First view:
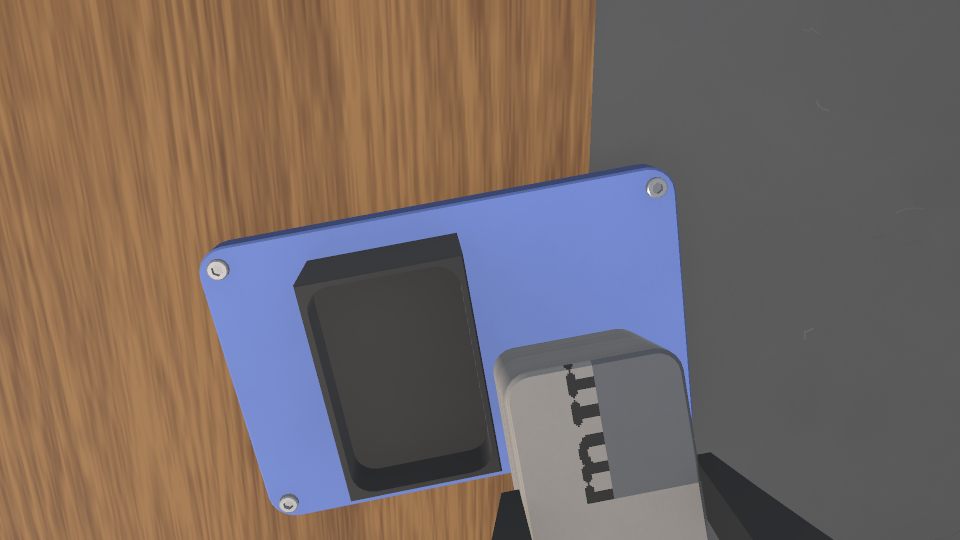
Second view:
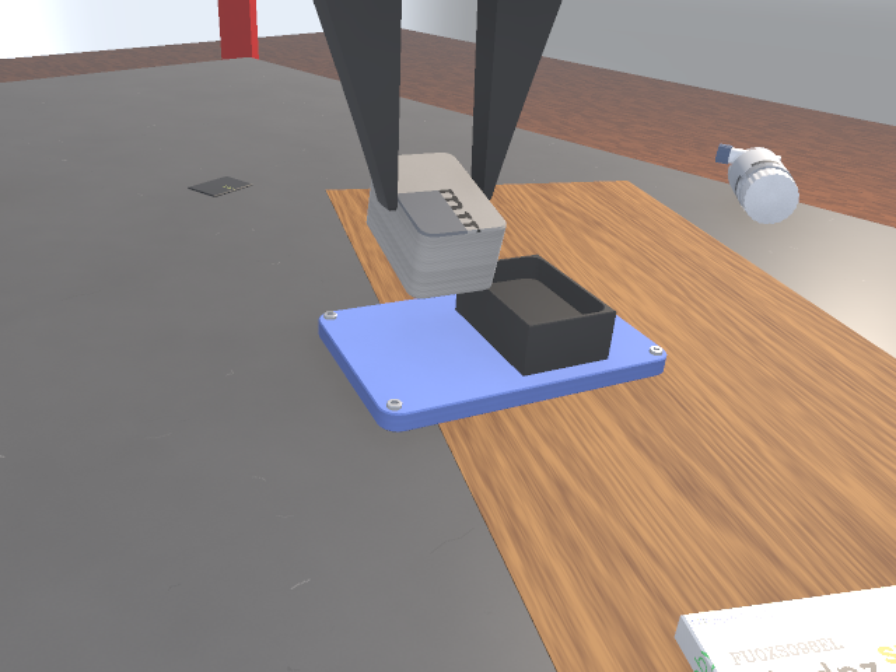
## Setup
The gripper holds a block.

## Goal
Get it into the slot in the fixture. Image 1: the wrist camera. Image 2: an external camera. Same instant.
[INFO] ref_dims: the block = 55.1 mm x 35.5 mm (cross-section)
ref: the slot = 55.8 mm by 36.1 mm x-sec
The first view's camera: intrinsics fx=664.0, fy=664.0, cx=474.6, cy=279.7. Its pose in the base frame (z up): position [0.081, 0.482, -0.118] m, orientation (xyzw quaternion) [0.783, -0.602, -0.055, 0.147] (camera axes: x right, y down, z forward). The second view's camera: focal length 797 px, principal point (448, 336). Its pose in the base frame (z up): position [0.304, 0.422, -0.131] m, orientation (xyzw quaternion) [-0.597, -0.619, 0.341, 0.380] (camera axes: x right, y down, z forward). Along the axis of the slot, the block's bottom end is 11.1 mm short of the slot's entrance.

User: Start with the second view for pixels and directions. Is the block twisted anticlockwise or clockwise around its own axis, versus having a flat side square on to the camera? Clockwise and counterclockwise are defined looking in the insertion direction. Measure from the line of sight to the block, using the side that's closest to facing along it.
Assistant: Anticlockwise

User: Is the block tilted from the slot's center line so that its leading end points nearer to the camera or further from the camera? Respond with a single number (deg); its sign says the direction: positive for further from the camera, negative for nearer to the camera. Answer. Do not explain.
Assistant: 12.0

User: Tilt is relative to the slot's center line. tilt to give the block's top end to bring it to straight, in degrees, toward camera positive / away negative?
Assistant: -12.0°

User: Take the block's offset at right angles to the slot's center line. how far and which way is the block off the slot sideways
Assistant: 44.2 mm left

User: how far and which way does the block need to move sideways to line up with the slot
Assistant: 44.2 mm right
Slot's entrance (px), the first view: (403, 384)
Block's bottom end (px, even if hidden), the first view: (582, 450)
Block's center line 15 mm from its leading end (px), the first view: (597, 472)
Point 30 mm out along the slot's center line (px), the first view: (402, 451)
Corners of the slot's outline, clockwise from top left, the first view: (301, 291), (456, 262), (495, 467), (355, 495)
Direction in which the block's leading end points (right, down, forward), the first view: [-0.05, -0.06, 1.00]
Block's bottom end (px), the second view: (426, 253)
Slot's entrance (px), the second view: (534, 286)
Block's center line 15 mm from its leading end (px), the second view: (432, 221)
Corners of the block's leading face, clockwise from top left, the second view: (365, 219), (439, 212), (492, 288), (412, 300)
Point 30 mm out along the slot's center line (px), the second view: (542, 216)
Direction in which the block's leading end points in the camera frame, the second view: [-0.16, 0.74, 0.65]
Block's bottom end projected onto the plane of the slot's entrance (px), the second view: (425, 278)
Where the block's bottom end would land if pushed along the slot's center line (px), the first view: (571, 427)
